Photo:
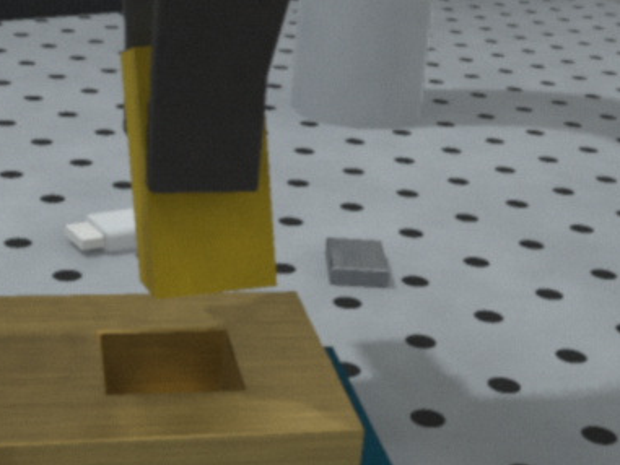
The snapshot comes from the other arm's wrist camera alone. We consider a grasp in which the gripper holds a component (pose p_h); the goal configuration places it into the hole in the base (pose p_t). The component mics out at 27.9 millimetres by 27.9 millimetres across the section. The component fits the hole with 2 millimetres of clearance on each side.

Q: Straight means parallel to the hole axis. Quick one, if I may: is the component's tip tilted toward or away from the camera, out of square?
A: Toward
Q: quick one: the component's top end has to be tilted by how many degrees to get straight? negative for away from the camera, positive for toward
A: +15°
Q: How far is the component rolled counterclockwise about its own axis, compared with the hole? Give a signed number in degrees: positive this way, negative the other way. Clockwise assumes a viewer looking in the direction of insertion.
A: 3
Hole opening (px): x=168, y=358
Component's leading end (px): x=205, y=283
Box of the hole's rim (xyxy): [99, 328, 243, 393]
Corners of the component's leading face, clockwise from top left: x=139, y=281, x=250, y=269, x=277, y=286, x=155, y=299
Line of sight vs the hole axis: 62°
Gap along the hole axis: 21.4 mm
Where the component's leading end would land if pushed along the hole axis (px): x=201, y=363
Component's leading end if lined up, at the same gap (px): x=171, y=279
